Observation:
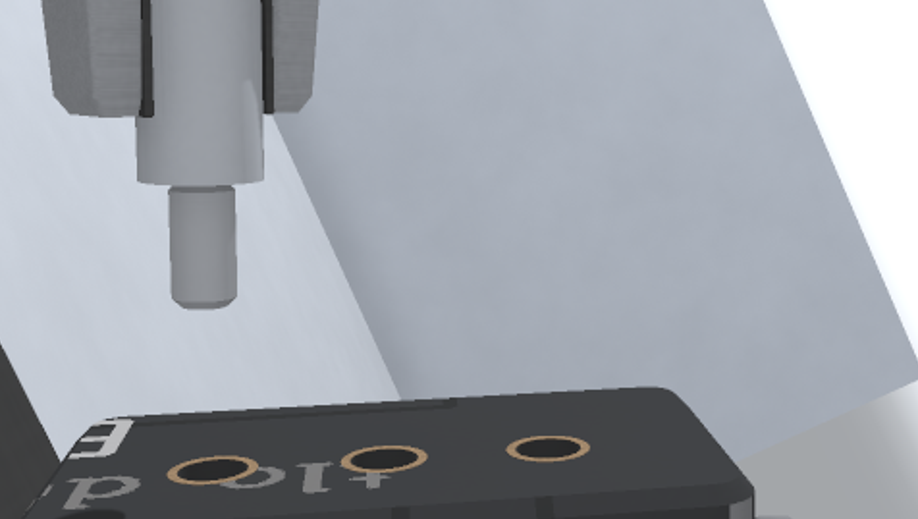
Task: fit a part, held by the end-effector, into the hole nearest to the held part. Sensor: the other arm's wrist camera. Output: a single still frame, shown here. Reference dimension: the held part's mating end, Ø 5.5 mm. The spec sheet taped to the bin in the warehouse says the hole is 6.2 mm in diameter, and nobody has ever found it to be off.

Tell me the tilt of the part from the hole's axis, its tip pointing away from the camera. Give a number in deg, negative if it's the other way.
-1
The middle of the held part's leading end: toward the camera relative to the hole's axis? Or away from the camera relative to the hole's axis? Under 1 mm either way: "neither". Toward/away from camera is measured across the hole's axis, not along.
toward
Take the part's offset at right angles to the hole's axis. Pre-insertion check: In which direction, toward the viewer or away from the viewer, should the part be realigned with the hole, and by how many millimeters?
Away from the viewer, 1.7 mm
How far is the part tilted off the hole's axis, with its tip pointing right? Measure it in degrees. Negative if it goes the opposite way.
-2
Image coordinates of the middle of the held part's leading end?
(204, 305)
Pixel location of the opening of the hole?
(213, 470)
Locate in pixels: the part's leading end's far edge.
(204, 301)
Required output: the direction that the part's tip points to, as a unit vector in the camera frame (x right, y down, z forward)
[-0.02, 0.99, 0.13]
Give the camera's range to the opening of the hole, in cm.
13.1 cm
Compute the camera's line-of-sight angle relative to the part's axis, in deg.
79 degrees
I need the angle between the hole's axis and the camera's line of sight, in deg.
72 degrees
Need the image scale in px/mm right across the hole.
11.7
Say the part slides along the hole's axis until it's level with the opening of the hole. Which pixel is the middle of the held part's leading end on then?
(214, 476)
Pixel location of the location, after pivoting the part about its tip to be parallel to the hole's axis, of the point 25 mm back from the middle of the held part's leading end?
(188, 14)
